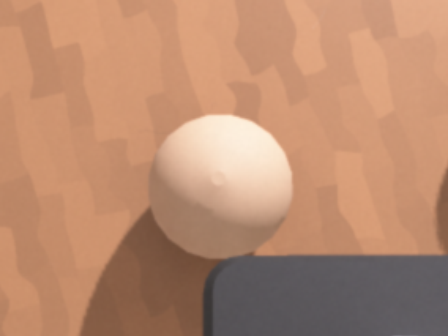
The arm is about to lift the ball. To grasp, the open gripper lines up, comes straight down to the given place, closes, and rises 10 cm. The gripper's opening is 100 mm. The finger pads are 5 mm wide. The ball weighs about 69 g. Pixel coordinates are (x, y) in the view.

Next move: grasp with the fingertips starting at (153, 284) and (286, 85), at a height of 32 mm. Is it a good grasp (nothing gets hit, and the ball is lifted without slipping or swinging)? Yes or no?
Yes
